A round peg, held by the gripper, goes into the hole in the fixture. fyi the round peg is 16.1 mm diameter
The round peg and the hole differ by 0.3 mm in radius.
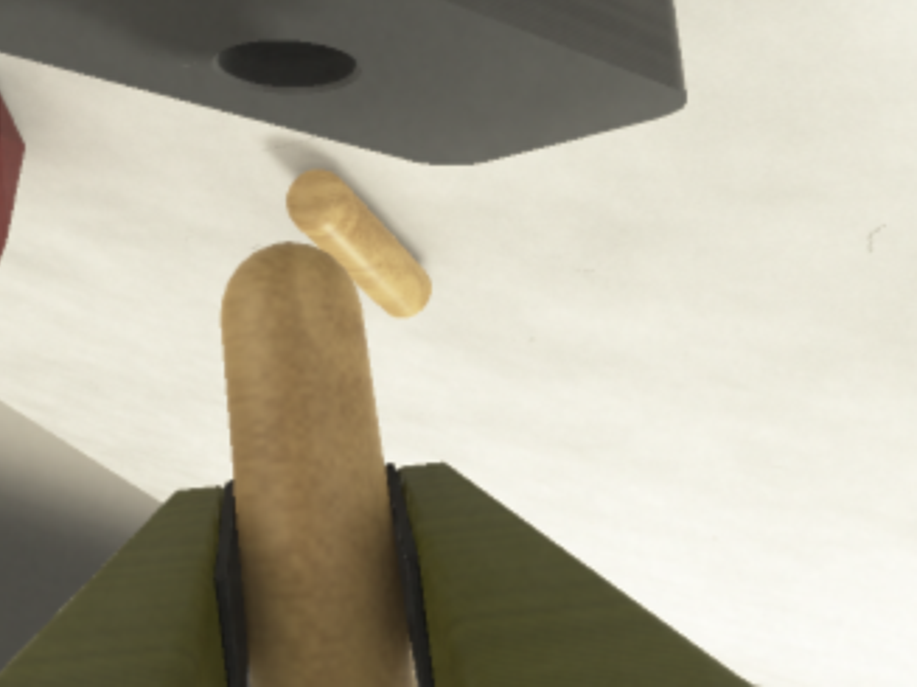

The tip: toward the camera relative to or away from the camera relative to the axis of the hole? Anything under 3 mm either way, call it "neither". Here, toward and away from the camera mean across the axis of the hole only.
Away

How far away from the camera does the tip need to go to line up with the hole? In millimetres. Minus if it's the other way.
-5

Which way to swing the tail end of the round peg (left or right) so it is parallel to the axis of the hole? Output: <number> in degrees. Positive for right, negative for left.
-9

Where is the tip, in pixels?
(283, 244)

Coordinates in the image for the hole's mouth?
(286, 68)

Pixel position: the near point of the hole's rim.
(287, 42)

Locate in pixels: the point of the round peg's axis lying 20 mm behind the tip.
(304, 430)

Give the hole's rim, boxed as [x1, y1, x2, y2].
[217, 42, 355, 92]

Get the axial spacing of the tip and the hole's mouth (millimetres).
20

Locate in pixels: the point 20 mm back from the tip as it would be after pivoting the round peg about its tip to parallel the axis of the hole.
(276, 431)

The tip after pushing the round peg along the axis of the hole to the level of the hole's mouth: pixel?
(289, 82)

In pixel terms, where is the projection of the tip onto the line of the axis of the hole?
(279, 236)
